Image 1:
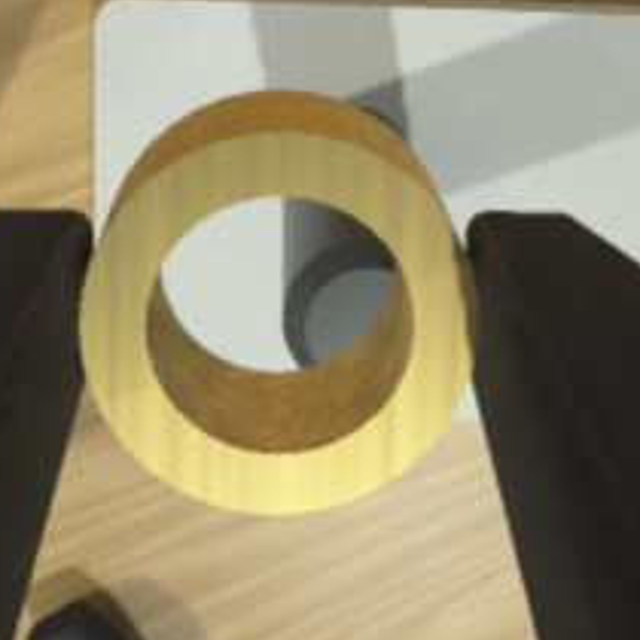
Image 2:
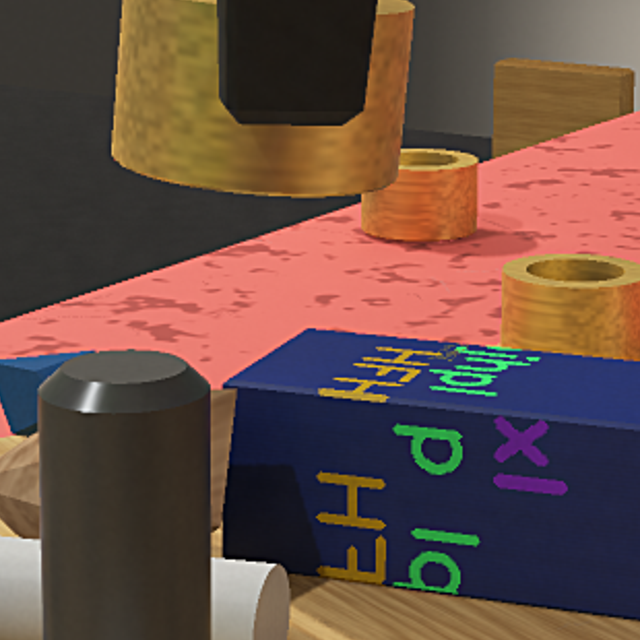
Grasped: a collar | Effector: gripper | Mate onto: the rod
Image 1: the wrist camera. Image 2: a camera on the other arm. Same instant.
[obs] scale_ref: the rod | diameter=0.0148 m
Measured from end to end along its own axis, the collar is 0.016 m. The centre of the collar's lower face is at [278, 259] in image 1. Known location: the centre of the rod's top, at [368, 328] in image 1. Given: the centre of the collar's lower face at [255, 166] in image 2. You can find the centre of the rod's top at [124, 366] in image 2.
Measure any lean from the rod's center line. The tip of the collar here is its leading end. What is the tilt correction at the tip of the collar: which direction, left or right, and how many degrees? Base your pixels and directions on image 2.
Right, 5°
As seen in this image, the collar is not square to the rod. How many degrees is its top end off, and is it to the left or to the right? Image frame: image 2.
5 degrees, to the right
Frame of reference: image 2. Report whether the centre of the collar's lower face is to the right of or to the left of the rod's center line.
Right
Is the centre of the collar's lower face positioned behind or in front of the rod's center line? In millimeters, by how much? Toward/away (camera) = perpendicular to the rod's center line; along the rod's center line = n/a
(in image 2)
8.7 mm behind
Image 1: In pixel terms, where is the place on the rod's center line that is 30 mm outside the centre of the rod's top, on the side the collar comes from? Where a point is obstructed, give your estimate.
[390, 504]
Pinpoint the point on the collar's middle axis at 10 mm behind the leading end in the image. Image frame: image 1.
[280, 300]
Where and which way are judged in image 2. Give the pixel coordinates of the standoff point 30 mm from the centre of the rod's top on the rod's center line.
[120, 22]
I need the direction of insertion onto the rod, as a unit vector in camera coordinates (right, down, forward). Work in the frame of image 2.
[-0.02, 0.98, 0.18]
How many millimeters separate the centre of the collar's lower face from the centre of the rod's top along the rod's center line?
15.9 mm
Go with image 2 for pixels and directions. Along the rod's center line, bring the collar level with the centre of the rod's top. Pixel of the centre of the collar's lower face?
[255, 337]
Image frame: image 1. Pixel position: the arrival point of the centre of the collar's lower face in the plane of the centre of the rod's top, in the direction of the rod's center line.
[279, 191]
